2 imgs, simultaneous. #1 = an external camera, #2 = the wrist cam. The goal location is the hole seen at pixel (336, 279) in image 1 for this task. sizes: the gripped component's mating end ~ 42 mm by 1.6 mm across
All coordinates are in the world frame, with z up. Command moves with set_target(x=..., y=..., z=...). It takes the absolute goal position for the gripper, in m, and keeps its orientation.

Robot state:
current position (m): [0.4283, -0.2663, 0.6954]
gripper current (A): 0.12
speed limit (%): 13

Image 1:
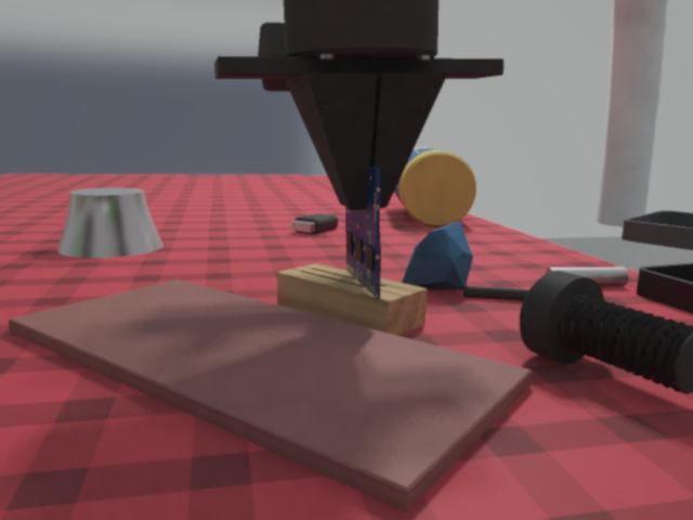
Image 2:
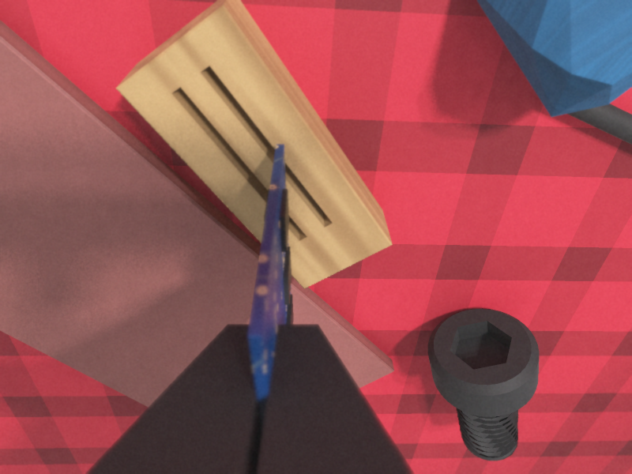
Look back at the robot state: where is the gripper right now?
[0.4283, -0.2663, 0.6954]
